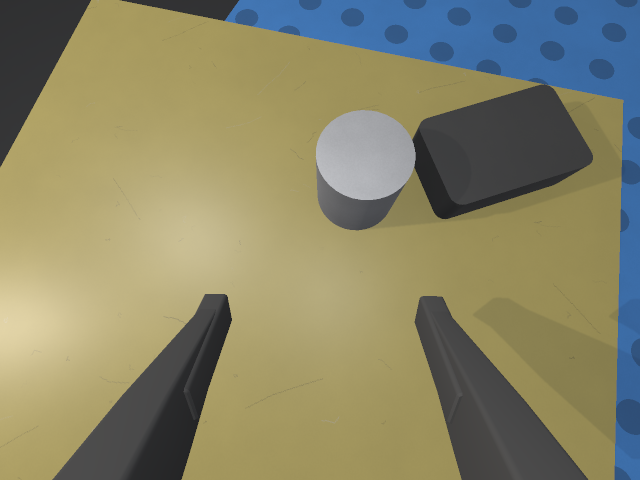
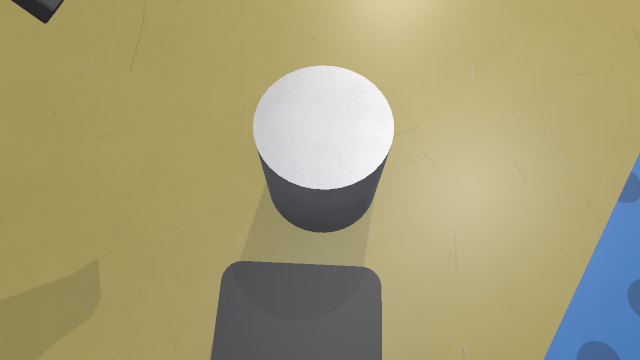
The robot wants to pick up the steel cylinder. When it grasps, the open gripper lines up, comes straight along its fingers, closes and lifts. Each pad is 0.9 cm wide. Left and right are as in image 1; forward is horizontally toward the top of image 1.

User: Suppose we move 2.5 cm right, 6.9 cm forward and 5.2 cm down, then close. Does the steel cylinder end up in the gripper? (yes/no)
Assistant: yes

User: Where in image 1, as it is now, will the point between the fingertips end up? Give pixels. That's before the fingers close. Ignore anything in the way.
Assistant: (368, 181)

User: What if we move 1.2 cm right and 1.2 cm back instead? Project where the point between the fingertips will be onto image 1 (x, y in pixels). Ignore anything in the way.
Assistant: (360, 346)

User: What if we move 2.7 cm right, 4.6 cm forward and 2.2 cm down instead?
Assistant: (386, 199)

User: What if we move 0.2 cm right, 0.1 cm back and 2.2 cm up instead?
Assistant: (332, 309)

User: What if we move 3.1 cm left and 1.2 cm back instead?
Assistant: (227, 347)

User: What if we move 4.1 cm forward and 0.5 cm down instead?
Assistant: (322, 196)

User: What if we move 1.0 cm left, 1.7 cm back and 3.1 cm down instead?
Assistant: (299, 354)

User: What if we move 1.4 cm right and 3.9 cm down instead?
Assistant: (354, 311)
